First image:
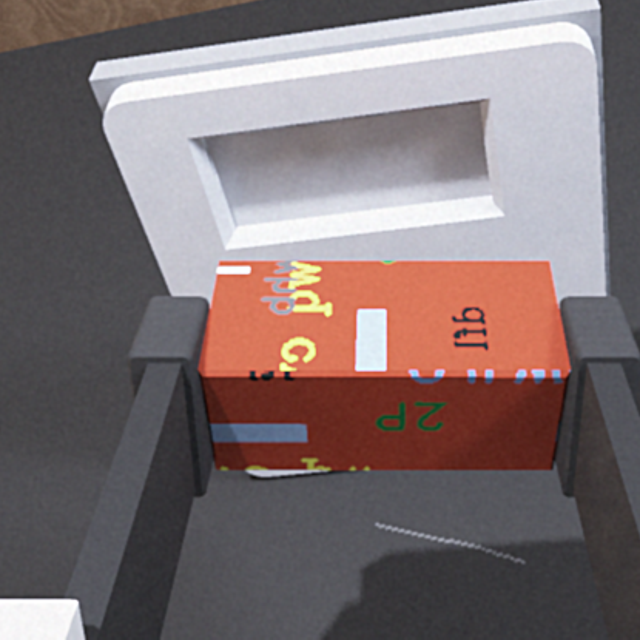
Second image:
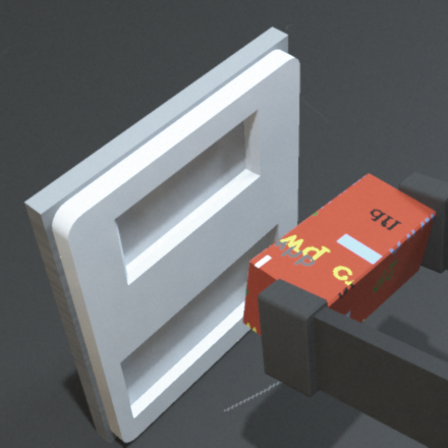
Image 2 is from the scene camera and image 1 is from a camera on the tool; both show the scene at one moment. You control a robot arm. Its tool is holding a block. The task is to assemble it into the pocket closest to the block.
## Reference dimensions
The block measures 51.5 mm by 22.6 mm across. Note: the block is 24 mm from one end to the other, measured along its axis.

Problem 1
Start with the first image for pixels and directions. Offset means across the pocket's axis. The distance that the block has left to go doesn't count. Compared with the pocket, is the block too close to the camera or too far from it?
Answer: Too close
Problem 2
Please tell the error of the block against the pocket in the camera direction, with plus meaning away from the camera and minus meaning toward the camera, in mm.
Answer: -1.1 mm
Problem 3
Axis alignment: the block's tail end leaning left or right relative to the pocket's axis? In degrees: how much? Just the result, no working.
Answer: 0°
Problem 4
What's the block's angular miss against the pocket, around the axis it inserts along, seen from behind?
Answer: 9 degrees clockwise
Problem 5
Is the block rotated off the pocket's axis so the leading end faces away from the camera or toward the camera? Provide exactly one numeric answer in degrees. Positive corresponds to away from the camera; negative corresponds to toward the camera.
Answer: 0
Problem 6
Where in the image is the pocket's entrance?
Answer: (350,177)
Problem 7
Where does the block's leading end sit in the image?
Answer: (384,309)
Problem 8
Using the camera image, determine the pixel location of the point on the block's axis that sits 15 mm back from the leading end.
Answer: (384,380)
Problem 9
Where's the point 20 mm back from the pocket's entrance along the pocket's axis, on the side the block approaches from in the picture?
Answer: (346,246)
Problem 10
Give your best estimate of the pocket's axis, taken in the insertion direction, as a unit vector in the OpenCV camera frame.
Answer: [0.01, -0.61, 0.79]
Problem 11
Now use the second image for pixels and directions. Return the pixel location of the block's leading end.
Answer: (306,244)
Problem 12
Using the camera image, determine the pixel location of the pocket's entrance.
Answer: (194,195)
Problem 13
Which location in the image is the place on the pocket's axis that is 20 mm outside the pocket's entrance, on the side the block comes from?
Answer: (245,229)
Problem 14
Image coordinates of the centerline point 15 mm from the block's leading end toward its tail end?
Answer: (349,272)
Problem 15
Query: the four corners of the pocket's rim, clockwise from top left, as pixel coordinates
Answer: (120,220), (253,117), (255,174), (132,276)
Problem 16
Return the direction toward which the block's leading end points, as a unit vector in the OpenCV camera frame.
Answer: [-0.76, -0.48, 0.44]
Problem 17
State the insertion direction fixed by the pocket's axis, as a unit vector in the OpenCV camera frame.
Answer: [-0.76, -0.47, 0.45]
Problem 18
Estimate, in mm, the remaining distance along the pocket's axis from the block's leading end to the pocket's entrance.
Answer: 36.1 mm
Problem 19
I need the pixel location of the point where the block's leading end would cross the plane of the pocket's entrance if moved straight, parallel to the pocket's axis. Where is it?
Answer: (210,183)
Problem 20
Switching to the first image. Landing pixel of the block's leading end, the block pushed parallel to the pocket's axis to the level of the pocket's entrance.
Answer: (385,174)
